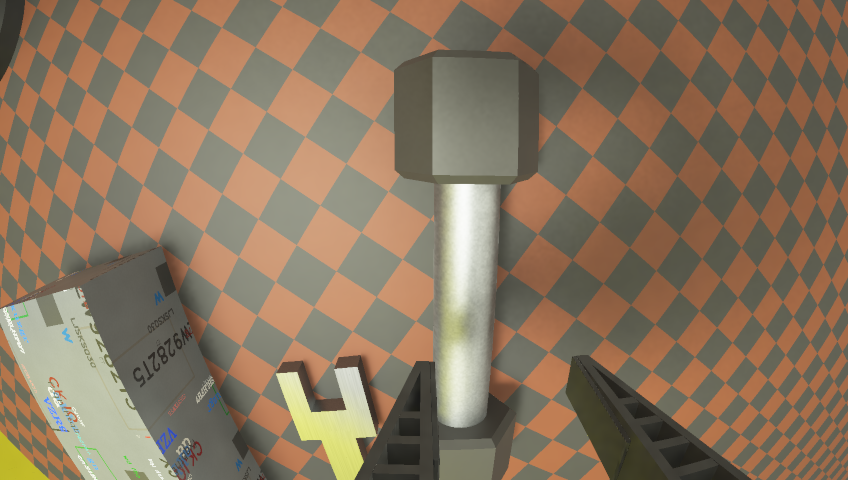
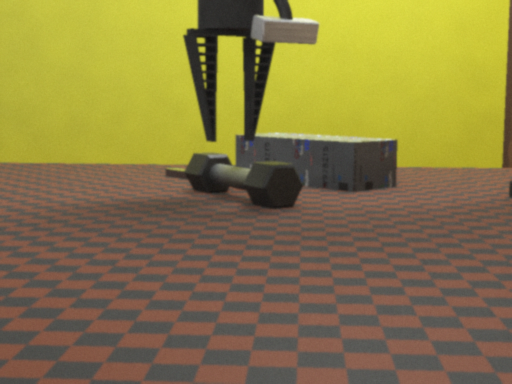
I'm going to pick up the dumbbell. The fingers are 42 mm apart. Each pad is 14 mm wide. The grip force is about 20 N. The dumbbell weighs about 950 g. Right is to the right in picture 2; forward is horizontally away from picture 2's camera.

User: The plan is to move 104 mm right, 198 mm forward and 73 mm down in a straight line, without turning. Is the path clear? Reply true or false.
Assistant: false
